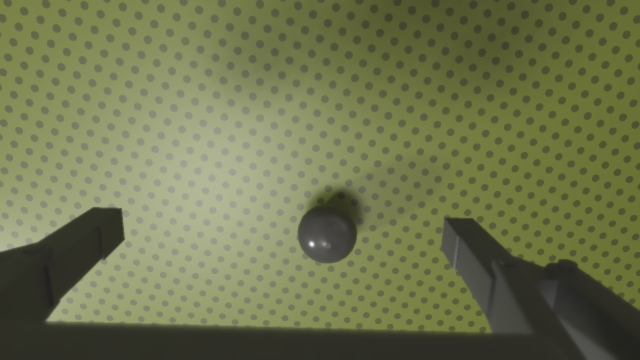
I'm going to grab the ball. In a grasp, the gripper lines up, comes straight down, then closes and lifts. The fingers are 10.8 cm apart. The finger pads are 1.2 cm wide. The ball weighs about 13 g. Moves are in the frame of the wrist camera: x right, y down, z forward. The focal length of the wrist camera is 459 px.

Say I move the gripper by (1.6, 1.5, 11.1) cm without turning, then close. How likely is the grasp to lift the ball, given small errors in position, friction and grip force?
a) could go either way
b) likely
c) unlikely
b

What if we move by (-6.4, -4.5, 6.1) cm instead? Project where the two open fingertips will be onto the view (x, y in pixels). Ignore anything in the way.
(44, 116) and (273, 123)

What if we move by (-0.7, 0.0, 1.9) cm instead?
(126, 219) and (410, 227)

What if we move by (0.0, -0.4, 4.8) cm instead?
(170, 204) and (413, 211)

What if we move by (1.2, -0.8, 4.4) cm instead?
(194, 195) and (442, 202)

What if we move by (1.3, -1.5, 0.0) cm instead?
(161, 180) and (480, 190)

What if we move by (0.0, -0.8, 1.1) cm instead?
(137, 199) and (434, 207)

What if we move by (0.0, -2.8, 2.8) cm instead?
(153, 147) and (423, 155)
